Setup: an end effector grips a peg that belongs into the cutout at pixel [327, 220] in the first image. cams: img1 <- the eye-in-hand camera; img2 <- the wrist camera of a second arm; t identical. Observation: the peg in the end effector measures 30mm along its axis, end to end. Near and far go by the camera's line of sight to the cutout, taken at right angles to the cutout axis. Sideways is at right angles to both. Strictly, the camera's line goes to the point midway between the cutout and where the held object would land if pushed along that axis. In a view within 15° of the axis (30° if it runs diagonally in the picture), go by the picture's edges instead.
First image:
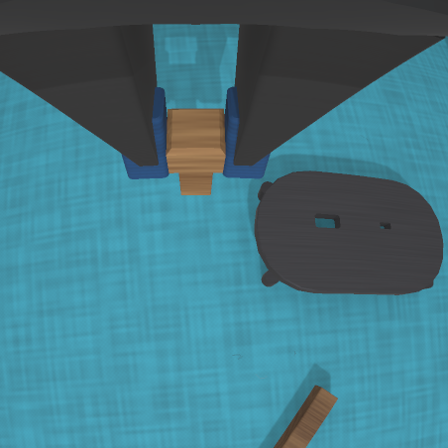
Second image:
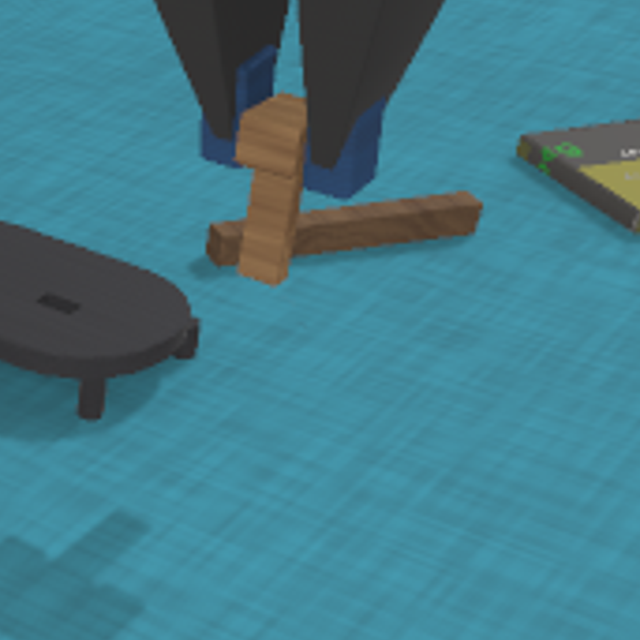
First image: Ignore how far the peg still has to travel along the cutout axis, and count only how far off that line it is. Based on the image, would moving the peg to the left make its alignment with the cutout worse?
Yes

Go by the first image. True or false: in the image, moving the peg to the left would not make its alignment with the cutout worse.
False
